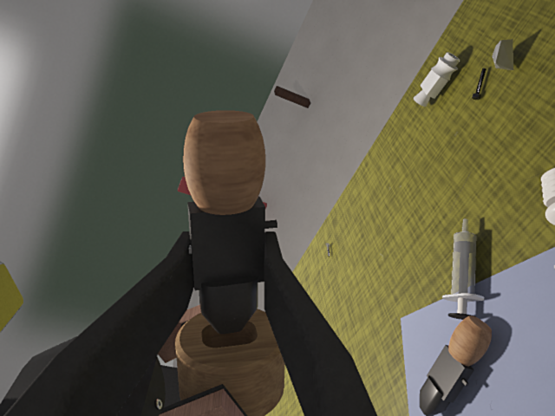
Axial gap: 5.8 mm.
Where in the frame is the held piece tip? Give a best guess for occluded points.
(229, 326)
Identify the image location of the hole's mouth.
(229, 333)
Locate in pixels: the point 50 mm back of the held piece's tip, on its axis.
(226, 219)
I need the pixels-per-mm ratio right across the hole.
2.4
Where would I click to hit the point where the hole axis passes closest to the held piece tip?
(229, 321)
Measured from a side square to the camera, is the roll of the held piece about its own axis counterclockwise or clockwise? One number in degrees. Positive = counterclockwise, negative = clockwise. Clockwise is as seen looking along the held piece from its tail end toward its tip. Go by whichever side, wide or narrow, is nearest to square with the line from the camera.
8
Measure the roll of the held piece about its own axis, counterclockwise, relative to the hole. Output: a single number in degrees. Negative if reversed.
3
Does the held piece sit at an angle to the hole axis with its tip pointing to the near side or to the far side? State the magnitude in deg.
far side, 5°
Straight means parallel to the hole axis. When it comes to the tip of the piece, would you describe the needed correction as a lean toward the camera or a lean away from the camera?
Toward
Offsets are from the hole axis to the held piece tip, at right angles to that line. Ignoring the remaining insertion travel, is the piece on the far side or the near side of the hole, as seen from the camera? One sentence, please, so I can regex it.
It is on the near side.
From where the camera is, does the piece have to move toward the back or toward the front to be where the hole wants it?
back
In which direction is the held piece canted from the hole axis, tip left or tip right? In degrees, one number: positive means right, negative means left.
0
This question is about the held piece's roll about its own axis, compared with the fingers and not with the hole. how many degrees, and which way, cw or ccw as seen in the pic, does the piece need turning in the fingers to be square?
13° cw
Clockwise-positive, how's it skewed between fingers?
-13°
